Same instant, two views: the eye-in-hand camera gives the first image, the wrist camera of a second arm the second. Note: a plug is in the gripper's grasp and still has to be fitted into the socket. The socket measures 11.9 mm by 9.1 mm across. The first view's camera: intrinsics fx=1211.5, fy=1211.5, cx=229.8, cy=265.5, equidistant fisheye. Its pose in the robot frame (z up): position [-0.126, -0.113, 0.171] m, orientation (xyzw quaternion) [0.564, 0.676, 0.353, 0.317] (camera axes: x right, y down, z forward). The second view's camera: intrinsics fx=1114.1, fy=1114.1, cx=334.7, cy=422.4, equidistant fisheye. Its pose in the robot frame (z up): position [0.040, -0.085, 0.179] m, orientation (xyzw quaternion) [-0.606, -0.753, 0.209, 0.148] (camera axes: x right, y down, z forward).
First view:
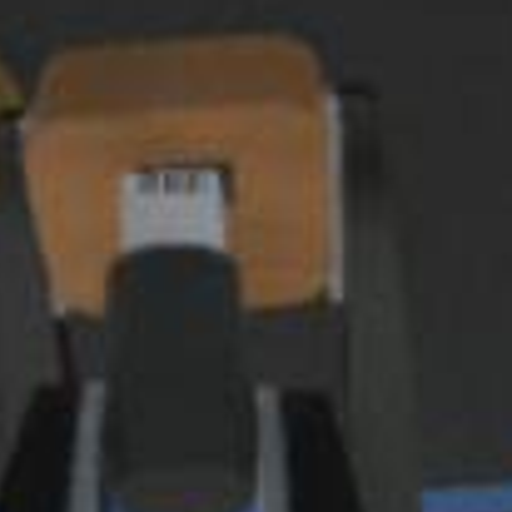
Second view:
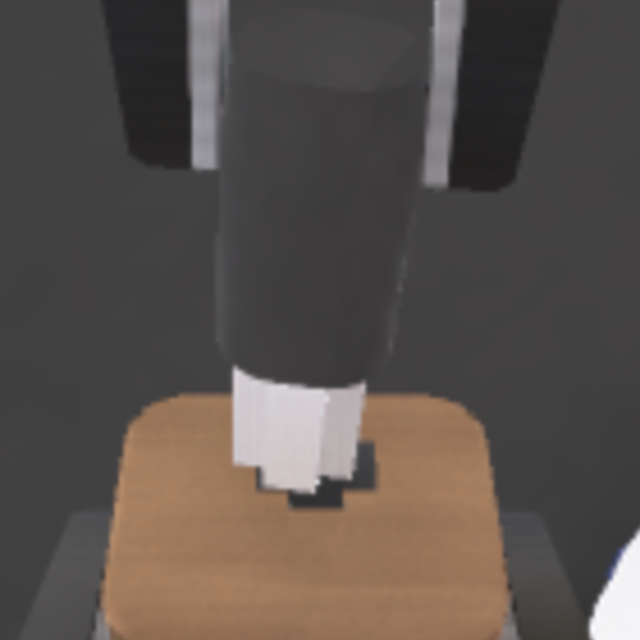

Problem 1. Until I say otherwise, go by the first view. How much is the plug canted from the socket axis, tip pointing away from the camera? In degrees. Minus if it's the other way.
-4

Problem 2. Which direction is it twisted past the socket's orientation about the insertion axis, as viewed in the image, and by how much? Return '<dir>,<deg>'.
clockwise,7

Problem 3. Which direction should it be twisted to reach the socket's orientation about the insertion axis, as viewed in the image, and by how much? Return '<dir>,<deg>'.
counterclockwise,7
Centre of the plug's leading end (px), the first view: (169, 191)
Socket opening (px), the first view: (186, 186)
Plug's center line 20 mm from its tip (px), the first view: (174, 313)
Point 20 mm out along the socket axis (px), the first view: (182, 297)
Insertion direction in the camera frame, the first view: [0.00, -0.66, 0.75]
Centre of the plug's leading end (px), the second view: (296, 447)
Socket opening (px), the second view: (316, 466)
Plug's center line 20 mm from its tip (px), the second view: (308, 297)
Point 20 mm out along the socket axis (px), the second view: (317, 308)
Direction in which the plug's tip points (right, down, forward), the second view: [-0.08, 0.65, 0.76]
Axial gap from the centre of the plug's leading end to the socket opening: 1.9 mm
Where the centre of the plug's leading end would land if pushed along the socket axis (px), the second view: (296, 460)
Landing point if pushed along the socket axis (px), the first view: (169, 182)

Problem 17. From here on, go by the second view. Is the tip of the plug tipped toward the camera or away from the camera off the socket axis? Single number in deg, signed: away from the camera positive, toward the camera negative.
+4

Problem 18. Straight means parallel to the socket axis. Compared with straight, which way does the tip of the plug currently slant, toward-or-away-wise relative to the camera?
Away from the camera
